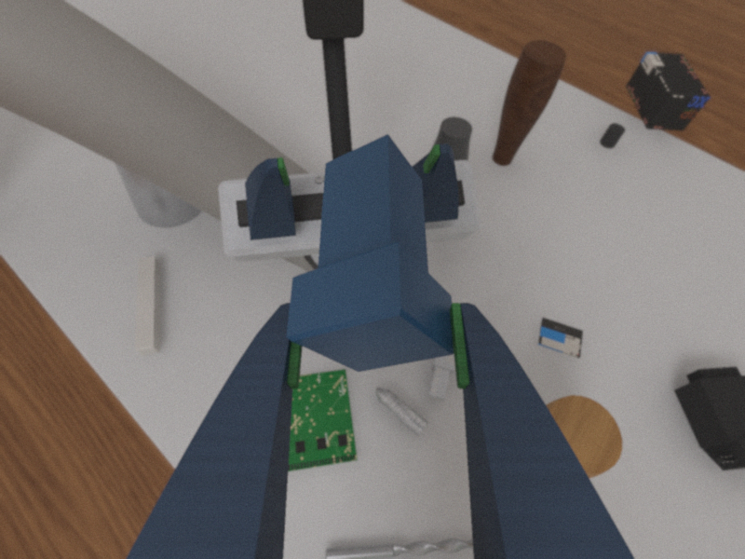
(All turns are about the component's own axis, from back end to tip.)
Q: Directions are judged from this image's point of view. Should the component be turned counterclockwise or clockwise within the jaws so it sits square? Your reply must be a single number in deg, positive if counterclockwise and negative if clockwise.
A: -31
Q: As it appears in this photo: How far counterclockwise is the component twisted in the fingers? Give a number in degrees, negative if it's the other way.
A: 31
